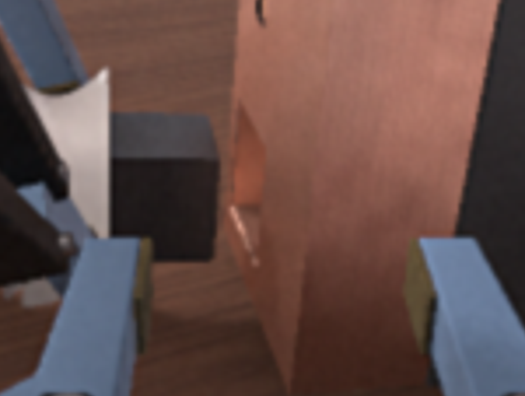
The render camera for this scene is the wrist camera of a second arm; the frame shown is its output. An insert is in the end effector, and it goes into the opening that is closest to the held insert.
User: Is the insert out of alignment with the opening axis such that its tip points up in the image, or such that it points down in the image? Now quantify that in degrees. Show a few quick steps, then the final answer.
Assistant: Tip at (211, 186)
20 mm back along its center line: (125, 186)
If it were straight, that would be at (125, 189)
The difference has a component of 3.1 px up in the image
At about 4.38 px/mm, that's 3.1 / 4.38 = 0.7 mm
Its rear end leans asin(0.7 / 20) = 2° that way, so its tip points down in the image
Answer: Down, 2°

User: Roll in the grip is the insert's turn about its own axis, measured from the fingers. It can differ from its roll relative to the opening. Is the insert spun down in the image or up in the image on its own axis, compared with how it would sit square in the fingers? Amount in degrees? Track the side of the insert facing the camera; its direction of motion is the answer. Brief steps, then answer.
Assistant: Across its tip, its midline runs from (209, 232) to (214, 137)
Square in the fingers, that would run from (206, 214) to (217, 155)
So it's rolled about 30° up in the image
Answer: Up, 30°

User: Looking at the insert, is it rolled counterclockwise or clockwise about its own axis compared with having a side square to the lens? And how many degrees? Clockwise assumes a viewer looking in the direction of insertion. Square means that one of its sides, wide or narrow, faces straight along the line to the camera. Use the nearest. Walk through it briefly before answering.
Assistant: Across its tip, its midline runs from (209, 232) to (214, 137)
Square to the camera, that would run from (211, 239) to (211, 133)
So it's rolled about 26° clockwise
Answer: Clockwise, 26°
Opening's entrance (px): (246, 180)
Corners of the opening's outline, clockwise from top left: (238, 98), (265, 149), (255, 265), (230, 206)
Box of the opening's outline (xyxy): [230, 98, 265, 265]
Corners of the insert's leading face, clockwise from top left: (208, 117), (220, 160), (214, 258), (203, 209)
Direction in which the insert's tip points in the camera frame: [0.99, -0.01, 0.14]
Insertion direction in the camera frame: [0.98, -0.04, 0.20]
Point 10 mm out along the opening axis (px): (205, 181)
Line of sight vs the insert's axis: 83°

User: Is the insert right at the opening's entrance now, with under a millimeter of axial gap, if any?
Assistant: No
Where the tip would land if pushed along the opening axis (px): (251, 184)
